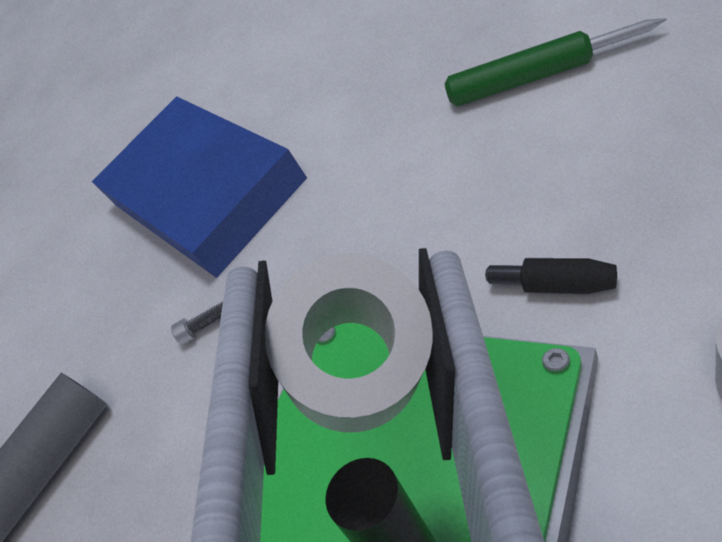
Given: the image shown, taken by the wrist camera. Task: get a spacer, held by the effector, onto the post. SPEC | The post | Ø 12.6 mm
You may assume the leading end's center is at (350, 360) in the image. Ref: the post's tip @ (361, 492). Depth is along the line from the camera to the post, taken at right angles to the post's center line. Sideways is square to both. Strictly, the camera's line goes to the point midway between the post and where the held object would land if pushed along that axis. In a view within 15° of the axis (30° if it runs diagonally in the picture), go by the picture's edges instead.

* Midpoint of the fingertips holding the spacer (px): (346, 299)
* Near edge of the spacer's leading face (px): (387, 422)
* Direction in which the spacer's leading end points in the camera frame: [0.01, 0.32, 0.95]
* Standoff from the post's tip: 12.0 mm
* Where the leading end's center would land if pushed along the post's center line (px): (372, 398)
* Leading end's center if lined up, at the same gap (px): (336, 457)

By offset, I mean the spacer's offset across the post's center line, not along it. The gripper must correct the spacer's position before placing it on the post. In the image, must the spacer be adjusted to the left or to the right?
To the left

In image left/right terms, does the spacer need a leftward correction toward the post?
Yes

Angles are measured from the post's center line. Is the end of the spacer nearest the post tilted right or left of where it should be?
left

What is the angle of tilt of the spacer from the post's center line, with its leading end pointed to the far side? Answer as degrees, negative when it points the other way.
31

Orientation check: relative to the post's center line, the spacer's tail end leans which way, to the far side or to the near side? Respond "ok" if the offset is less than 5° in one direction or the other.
Near side

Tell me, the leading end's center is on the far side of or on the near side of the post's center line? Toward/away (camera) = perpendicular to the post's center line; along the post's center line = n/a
Far side

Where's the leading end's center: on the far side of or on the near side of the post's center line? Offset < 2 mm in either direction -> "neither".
Far side
